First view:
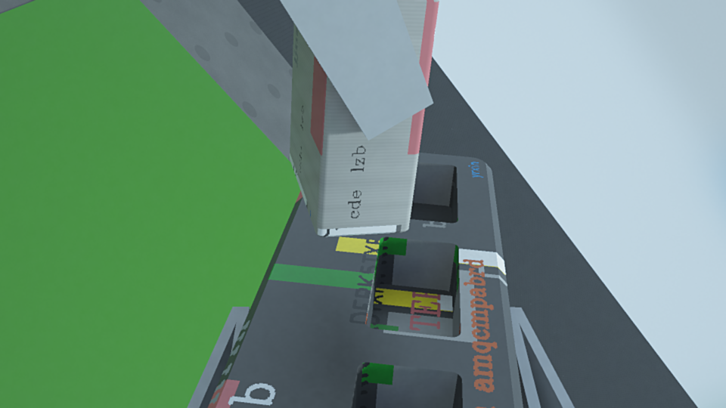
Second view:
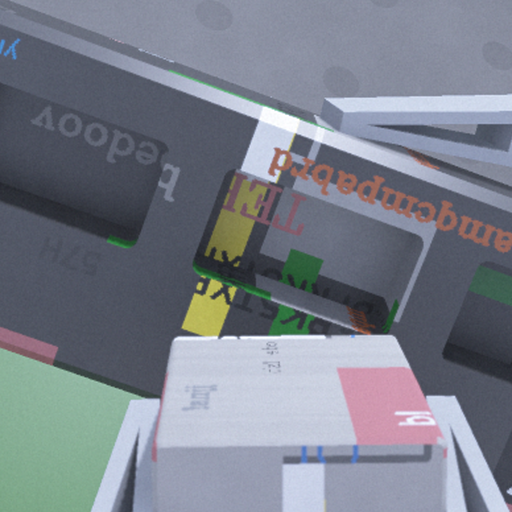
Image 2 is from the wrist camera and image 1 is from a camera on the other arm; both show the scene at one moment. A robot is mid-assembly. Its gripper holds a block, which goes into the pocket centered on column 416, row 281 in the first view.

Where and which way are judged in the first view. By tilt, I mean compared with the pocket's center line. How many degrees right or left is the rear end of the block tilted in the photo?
2° right.

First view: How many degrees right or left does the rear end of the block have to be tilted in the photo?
2° left.

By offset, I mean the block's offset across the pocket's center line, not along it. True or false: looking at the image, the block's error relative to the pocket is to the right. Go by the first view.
False

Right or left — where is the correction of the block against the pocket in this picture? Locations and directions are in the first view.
Right

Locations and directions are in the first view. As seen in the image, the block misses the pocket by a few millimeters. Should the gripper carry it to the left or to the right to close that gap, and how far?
To the right, 13 mm

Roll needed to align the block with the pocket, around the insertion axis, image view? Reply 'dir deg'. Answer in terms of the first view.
cw 21

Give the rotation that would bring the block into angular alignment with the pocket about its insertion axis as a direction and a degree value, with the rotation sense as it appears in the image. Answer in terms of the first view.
clockwise 21 deg

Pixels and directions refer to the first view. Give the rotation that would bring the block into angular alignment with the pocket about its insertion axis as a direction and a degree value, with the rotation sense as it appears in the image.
clockwise 21 deg
